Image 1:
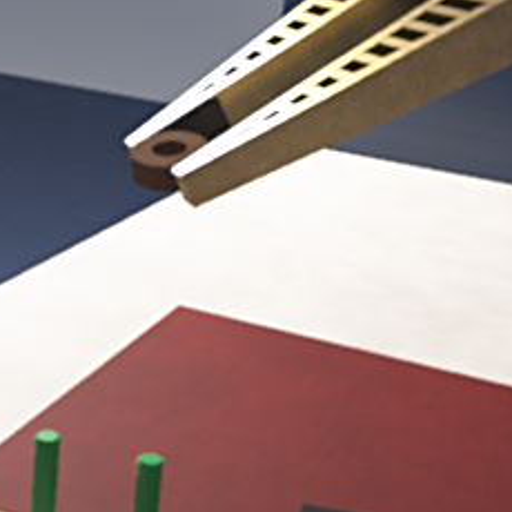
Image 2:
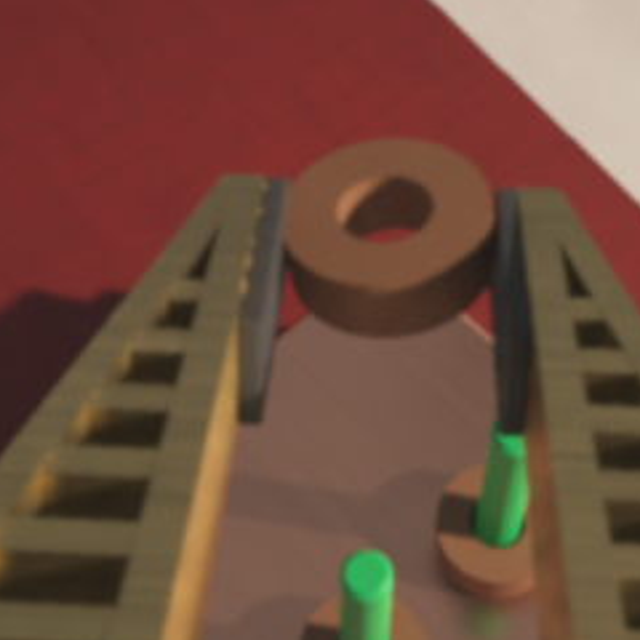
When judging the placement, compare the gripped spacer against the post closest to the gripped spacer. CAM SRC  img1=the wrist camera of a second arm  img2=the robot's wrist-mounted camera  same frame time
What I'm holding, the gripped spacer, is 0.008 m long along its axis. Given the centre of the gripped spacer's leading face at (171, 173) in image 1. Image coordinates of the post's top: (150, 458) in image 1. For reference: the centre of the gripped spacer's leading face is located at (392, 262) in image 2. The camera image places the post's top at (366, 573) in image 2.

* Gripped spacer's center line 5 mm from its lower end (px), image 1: (170, 157)
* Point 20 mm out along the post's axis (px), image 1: (156, 397)
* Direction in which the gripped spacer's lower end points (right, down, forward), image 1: [0.03, 0.89, 0.46]
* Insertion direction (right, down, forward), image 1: [-0.11, 0.96, 0.25]
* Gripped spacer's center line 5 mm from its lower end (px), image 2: (388, 228)
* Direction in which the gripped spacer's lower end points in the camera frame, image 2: [0.09, 0.77, 0.63]
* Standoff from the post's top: 87.1 mm
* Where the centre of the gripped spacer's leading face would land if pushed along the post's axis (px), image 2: (377, 567)
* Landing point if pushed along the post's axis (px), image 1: (145, 456)

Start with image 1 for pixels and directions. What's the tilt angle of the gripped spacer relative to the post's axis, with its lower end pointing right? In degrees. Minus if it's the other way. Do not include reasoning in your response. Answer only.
+8

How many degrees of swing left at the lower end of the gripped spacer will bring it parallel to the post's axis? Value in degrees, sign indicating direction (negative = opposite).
+8

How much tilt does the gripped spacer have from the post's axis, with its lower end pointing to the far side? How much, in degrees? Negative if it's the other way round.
+13

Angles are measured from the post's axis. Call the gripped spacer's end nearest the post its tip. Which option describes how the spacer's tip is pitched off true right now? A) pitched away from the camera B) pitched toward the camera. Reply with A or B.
A
